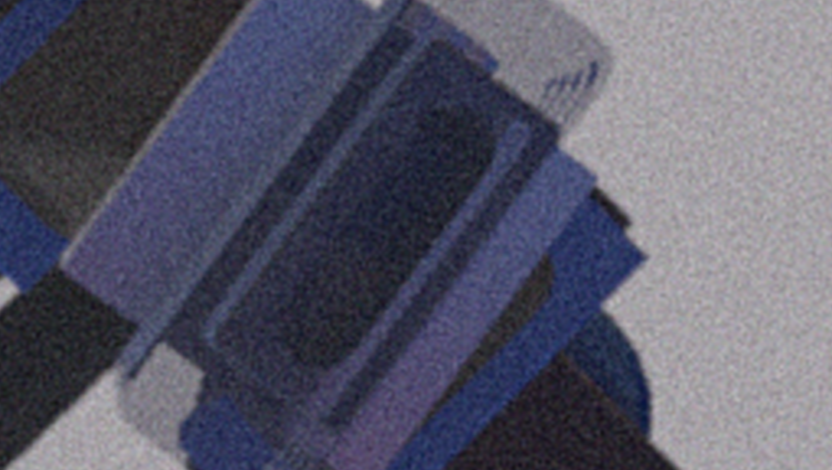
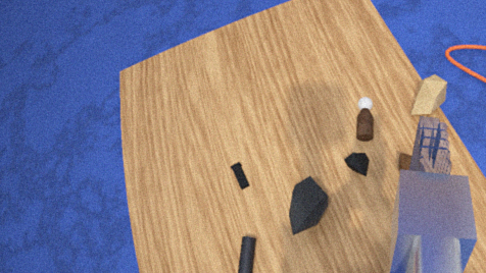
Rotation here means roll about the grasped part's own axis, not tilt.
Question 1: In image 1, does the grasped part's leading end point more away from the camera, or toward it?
Toward
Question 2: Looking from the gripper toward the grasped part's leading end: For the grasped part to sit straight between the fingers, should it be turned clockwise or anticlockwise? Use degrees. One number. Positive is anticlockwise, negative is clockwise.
8
